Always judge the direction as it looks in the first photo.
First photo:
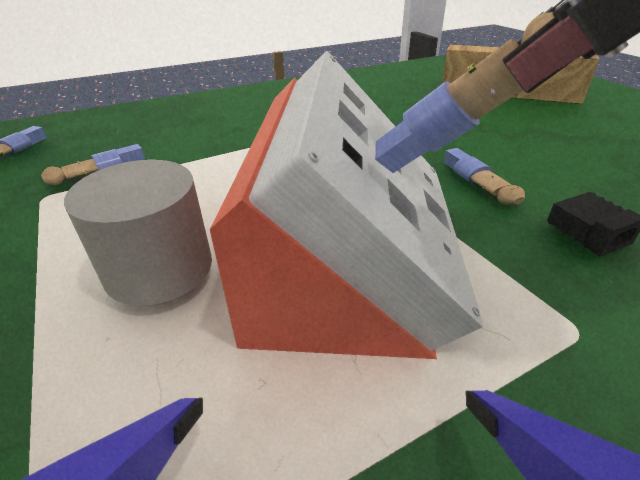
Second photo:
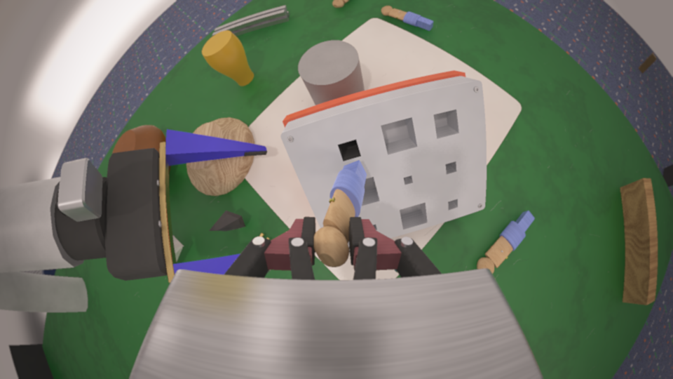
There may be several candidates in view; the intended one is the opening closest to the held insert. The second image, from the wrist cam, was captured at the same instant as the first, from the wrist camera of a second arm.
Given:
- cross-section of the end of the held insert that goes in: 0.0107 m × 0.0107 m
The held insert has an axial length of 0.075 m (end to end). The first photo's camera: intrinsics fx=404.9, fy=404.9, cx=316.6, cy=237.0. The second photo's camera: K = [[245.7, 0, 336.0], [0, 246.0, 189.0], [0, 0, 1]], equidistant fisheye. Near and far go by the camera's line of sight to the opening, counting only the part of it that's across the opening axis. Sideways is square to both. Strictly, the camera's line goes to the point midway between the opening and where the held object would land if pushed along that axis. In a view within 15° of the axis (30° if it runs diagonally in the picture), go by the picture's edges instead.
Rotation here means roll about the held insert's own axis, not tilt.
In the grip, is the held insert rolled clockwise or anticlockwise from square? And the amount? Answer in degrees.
anticlockwise, 30 degrees
